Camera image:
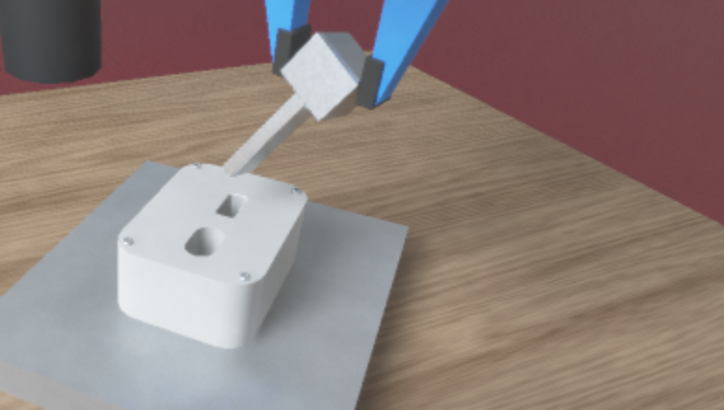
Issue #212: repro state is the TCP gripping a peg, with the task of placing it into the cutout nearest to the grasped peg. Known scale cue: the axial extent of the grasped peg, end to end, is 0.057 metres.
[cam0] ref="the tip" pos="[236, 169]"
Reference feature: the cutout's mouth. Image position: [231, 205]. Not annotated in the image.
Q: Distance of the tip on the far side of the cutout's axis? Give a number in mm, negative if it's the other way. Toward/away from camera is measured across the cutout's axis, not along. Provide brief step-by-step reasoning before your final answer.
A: Tip at [236, 169], cutout at [231, 205]
Gap along the axis ≈ 16.0 mm
Pushed straight in, it lands at [231, 207]
Its miss has a component of 2.2 px toward the camera
Scale that way ≈ 1.37 px/mm
Offset = 2.2 / 1.37 = 1.6 mm
So: -1.6
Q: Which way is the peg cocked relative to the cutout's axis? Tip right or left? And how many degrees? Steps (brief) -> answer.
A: Tip at [236, 169]
50 mm back along its center line: [337, 71]
If it were straight, that would be at [253, 28]
The difference has a component of 88.8 px right
At about 3.23 px/mm, that's 88.8 / 3.23 = 27.5 mm
Its rear end leans asin(27.5 / 50) = 33° that way, so its tip points left
So: left, 33°
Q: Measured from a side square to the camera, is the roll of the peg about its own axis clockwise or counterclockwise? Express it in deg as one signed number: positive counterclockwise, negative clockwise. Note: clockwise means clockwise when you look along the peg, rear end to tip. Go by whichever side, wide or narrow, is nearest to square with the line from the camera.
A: -16
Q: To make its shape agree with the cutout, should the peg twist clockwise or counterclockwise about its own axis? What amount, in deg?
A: counterclockwise, 20°
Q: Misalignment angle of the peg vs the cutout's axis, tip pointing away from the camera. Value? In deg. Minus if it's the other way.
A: +10
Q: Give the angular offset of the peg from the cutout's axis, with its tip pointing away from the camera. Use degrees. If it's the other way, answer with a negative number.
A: +10
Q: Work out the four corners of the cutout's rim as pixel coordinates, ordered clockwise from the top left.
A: [230, 193], [248, 197], [233, 217], [214, 212]
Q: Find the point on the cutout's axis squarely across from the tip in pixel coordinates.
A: [236, 167]
